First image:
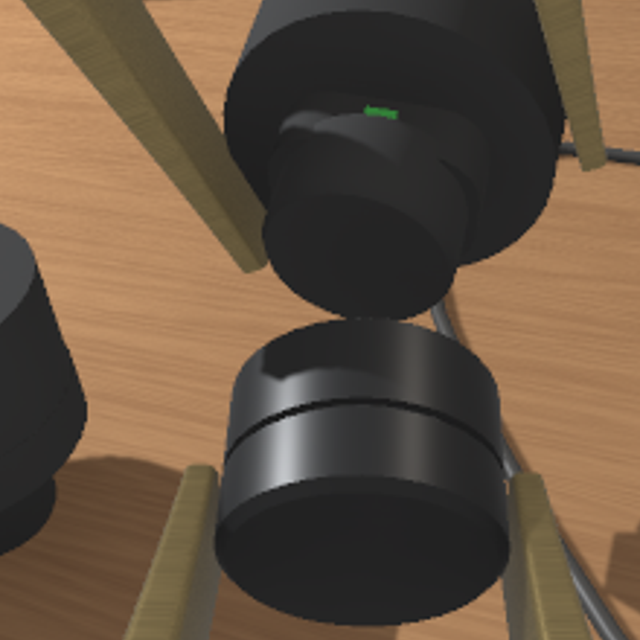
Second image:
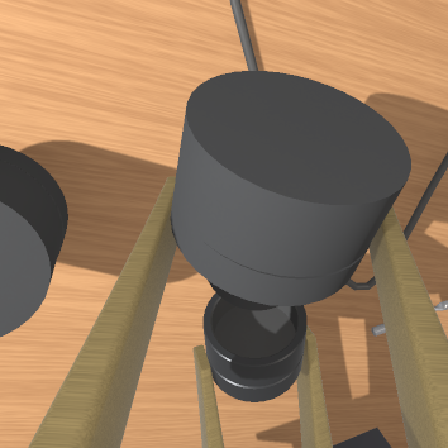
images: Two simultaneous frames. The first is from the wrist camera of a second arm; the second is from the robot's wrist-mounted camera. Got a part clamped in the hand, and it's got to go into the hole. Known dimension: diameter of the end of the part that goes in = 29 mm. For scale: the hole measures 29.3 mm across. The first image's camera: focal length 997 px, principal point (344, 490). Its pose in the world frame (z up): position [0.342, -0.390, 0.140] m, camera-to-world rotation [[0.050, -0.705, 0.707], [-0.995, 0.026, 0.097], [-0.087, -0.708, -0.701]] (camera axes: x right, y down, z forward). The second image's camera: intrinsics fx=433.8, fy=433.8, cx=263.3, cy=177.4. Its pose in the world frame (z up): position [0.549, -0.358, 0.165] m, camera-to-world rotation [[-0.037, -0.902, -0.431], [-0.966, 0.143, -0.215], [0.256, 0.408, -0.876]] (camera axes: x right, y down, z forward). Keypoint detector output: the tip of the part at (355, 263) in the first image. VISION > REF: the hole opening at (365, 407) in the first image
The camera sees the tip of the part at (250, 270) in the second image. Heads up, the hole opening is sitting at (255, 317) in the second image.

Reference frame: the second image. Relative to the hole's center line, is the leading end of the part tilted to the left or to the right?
Left

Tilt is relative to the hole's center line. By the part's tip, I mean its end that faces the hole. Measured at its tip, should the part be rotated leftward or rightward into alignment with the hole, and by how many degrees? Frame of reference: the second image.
Rightward, 12.8°

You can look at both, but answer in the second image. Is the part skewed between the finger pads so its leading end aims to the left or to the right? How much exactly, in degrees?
13.0° left

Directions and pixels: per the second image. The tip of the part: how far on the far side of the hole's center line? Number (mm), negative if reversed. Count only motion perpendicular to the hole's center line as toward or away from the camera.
-2

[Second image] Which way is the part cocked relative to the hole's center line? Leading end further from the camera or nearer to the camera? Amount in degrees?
2.5° further

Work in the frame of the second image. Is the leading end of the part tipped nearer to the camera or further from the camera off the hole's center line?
Further

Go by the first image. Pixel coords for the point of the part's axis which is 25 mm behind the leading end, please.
(391, 139)

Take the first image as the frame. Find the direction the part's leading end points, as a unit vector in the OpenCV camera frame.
[-0.23, 0.87, -0.44]

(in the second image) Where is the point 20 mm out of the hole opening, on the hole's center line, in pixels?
(255, 278)

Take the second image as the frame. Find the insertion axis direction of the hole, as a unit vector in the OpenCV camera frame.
[-0.02, 0.80, 0.60]

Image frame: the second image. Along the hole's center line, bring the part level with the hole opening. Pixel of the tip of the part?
(251, 321)

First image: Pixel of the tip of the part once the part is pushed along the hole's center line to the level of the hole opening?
(350, 402)

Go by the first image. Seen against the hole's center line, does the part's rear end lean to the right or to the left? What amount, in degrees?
11.2° right

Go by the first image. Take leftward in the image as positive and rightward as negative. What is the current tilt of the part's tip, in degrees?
11.2°

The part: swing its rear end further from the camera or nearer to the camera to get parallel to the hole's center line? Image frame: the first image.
Further
